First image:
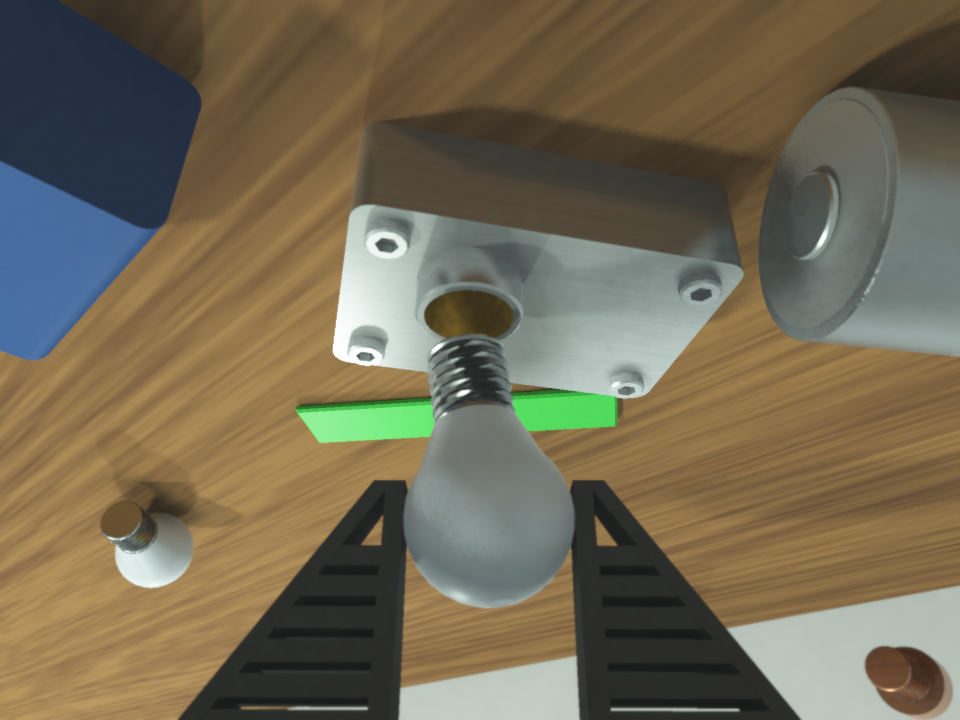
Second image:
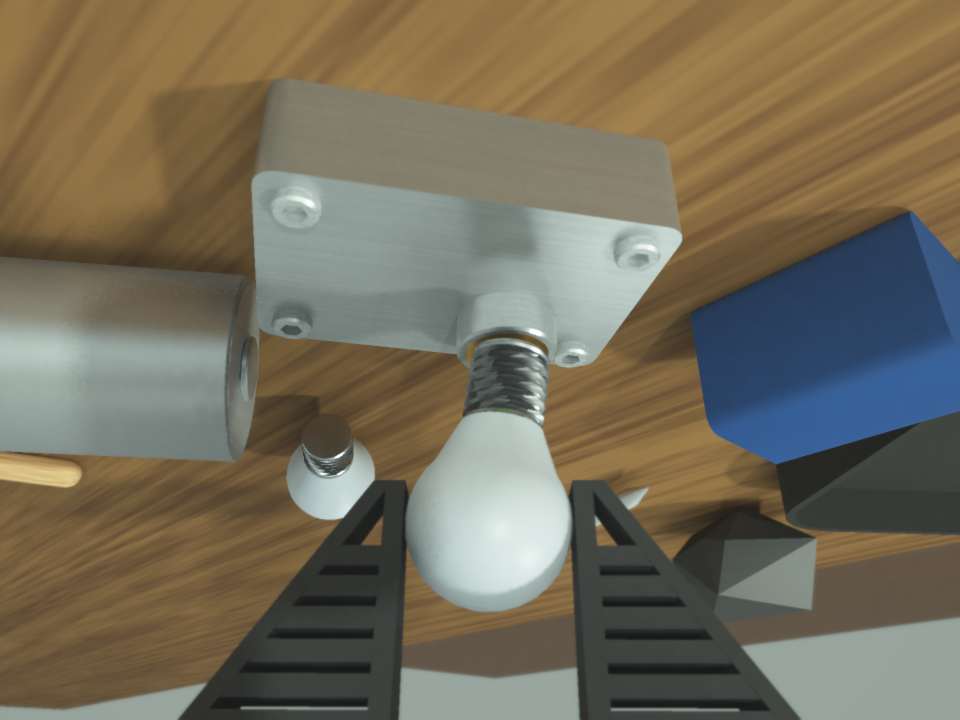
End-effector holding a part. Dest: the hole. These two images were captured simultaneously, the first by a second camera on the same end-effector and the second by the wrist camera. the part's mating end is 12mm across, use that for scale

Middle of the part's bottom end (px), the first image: x=465, y=353
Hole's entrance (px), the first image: x=469, y=317
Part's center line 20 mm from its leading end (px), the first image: x=483, y=477
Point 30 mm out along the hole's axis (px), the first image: x=463, y=514
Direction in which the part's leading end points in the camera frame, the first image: [-0.13, -0.84, 0.53]
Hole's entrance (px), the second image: x=506, y=354
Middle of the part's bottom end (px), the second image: x=511, y=357
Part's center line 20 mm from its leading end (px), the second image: x=494, y=483
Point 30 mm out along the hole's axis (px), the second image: x=511, y=544
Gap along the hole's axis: 3 mm
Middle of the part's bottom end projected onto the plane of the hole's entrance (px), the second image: x=511, y=338
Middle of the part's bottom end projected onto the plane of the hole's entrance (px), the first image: x=466, y=336

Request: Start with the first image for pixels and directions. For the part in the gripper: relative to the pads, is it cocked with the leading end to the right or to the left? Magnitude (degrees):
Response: Left, 8°

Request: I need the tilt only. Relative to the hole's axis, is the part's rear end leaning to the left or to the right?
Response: Right

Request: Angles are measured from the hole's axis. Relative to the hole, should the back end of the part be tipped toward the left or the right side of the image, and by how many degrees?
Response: Toward the left side, 8 degrees

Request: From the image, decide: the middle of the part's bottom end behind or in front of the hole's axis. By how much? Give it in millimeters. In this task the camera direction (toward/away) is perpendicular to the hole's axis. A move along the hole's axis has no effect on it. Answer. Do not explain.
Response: Behind, 5 mm

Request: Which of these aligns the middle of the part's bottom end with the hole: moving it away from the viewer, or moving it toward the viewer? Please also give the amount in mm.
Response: Toward, 5 mm

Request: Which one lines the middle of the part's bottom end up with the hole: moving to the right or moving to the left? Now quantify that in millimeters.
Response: 0 mm

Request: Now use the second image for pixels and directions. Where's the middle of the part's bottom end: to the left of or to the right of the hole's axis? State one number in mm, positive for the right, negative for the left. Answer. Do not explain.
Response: 1

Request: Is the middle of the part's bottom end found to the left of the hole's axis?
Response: No
